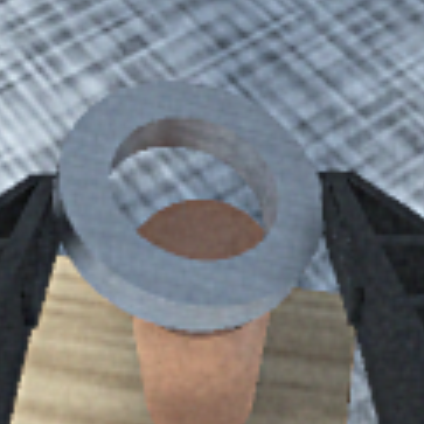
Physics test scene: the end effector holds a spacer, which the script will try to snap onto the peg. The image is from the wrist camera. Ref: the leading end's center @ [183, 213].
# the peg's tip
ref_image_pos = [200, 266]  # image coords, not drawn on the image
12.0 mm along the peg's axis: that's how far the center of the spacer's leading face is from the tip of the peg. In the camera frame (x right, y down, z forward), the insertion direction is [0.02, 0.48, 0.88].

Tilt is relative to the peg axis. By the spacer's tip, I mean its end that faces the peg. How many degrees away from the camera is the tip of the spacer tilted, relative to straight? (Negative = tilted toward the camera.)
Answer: -8°
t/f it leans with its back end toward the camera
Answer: false
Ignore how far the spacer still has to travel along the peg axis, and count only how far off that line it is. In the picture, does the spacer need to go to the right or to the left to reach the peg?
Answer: It needs to go to the right.
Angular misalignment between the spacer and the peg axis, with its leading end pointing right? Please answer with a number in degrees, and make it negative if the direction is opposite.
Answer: -14
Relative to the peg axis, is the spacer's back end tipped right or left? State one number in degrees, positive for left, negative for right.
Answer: -14
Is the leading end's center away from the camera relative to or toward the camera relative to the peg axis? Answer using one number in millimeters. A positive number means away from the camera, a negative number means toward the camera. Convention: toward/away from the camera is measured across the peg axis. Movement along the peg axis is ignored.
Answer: +1.8
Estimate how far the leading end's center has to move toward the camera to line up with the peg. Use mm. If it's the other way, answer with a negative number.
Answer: +1.8
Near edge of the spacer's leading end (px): [188, 331]
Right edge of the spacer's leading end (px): [308, 230]
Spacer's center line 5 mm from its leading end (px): [193, 190]
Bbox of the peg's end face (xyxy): [125, 199, 276, 338]
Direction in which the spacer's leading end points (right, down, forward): [-0.23, 0.58, 0.78]
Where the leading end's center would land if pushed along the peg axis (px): [184, 254]
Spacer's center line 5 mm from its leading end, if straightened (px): [183, 194]
